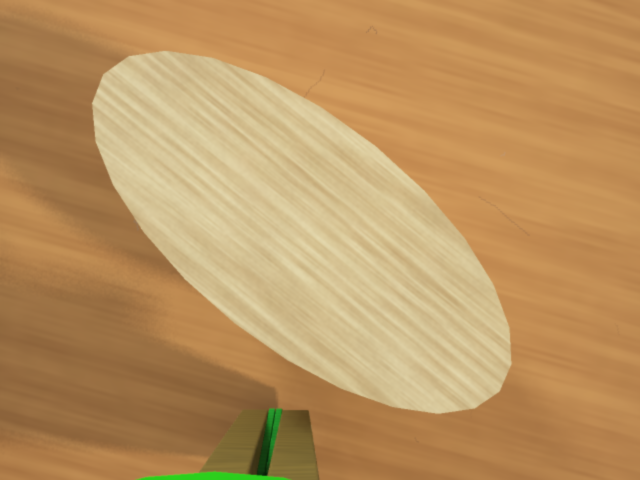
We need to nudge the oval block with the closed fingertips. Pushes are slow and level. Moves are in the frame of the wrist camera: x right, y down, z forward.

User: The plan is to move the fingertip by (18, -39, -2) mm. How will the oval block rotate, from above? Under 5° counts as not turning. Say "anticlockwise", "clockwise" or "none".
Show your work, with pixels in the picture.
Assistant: The push goes from (275, 441) to (350, 280).
In the picture, it goes mostly up.
The center of mass is at (306, 230).
The push's line passes right of the center of mass.
Pushing up, right of the center of mass, turns it counterclockwise.
Answer: anticlockwise

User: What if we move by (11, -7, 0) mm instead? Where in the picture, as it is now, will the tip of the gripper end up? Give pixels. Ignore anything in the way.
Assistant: (321, 413)

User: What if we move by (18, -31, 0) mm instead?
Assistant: (353, 312)
